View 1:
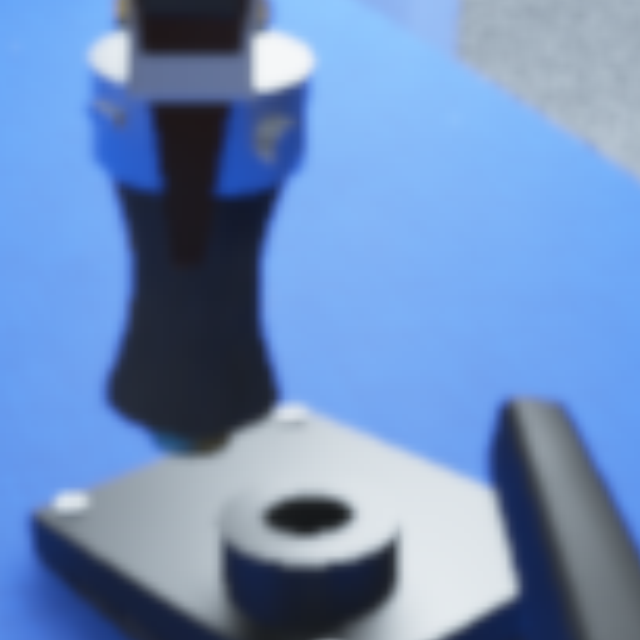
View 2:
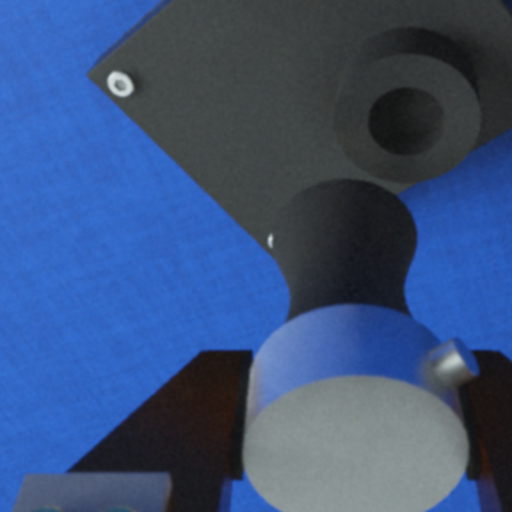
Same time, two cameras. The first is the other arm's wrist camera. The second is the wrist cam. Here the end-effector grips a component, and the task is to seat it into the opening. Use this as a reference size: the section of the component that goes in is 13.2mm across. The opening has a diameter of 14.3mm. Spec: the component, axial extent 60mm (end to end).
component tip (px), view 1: x=191, y=437
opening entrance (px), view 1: x=309, y=515
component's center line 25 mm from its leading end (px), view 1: x=195, y=288
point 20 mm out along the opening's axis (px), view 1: x=305, y=390
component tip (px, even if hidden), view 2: x=343, y=220
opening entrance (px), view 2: x=406, y=122
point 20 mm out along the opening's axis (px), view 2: x=403, y=182
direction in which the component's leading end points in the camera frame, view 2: [0.00, -0.58, 0.81]
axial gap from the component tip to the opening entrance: 8.5 mm
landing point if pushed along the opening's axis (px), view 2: x=346, y=195
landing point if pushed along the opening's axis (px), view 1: x=194, y=487
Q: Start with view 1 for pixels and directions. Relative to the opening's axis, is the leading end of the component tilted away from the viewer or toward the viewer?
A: away
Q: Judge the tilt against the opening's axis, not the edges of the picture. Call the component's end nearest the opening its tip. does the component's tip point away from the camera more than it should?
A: yes
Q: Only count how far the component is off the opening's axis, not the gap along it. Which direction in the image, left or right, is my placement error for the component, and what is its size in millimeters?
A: Left, 17.0 mm
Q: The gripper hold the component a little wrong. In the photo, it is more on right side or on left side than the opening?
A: Left side
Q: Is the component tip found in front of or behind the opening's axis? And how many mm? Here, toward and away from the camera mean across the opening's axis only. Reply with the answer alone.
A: behind, 10.8 mm
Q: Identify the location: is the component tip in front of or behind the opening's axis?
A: behind
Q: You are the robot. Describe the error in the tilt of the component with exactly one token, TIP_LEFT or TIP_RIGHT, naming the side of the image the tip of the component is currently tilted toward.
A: TIP_LEFT
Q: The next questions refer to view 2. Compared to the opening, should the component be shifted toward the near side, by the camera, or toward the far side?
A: Toward the near side, 17.5 mm.
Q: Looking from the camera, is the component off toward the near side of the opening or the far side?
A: Far side
